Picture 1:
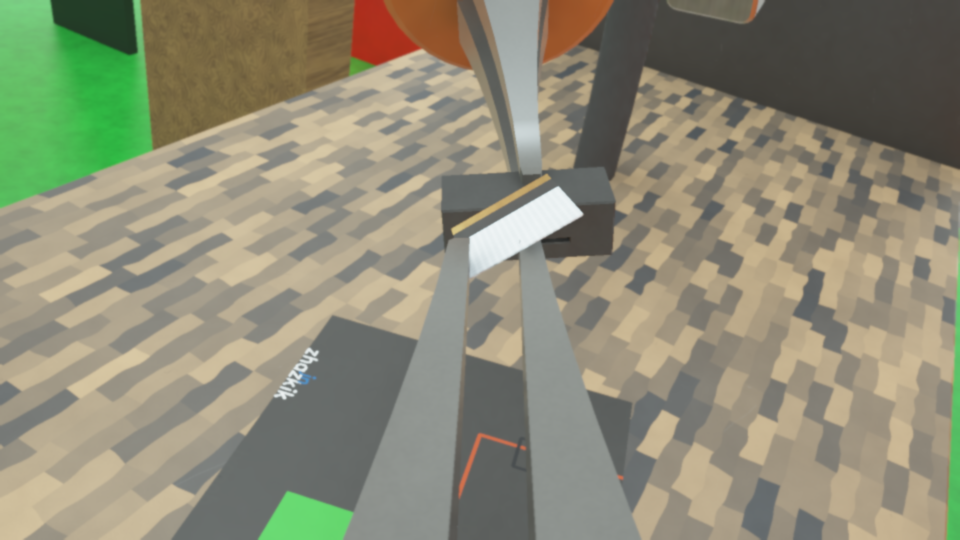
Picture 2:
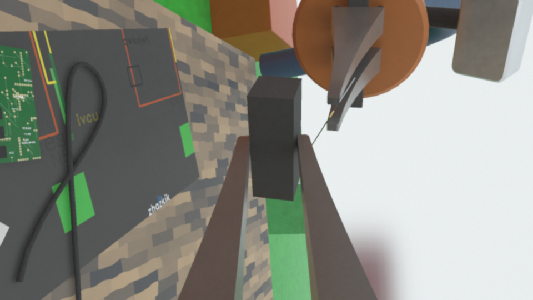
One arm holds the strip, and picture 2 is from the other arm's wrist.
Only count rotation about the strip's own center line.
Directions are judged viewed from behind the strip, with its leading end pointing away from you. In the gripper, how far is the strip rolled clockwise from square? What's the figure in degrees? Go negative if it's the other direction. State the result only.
-29
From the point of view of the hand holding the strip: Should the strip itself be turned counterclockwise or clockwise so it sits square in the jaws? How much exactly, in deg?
clockwise, 29 deg
